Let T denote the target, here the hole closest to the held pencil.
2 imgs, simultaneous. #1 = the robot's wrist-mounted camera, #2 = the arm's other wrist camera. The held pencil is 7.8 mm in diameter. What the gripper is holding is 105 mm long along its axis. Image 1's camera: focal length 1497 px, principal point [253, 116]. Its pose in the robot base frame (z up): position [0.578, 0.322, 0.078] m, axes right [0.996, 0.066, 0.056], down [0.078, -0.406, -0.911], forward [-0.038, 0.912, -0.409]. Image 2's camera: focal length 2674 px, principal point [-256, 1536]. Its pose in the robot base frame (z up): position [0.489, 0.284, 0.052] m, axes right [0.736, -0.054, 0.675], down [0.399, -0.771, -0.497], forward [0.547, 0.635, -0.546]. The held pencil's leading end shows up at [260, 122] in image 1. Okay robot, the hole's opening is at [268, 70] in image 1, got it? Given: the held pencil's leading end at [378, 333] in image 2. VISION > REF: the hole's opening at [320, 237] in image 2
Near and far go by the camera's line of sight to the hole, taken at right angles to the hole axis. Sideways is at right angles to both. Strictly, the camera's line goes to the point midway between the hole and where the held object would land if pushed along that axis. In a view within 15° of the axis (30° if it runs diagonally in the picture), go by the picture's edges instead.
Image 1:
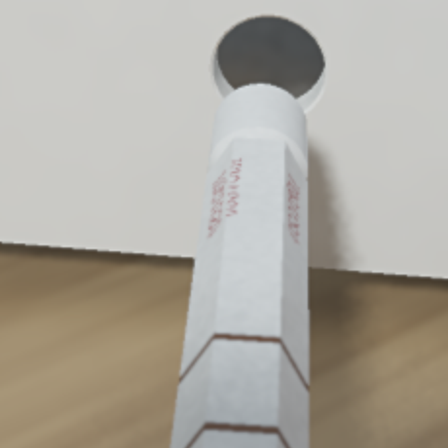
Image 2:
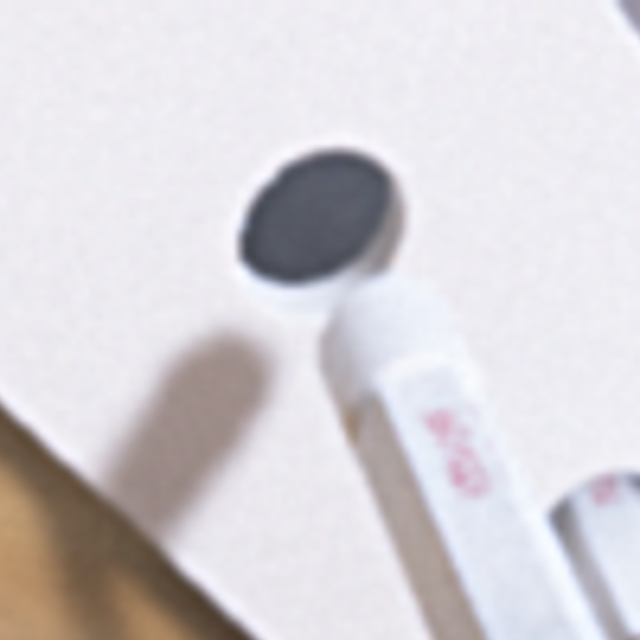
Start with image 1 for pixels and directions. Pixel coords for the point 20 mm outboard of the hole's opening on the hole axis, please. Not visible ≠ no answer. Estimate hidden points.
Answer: [254, 165]
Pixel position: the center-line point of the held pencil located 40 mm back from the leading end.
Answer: [242, 400]
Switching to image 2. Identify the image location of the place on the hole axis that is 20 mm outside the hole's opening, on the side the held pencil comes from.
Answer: [387, 398]
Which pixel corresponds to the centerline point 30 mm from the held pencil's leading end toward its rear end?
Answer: [509, 627]
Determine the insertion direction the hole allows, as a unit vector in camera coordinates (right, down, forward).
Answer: [-0.05, -0.77, 0.63]
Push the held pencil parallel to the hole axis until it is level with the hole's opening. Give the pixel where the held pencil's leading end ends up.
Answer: [333, 225]
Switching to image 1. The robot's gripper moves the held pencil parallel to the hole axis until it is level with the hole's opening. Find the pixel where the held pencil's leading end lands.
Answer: [269, 61]
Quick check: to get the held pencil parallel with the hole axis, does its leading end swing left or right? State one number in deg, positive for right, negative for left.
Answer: 2
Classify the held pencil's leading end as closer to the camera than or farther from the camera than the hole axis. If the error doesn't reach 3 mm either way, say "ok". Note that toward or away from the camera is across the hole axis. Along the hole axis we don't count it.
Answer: ok
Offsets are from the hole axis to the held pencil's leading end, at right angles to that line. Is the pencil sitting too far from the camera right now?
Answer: No
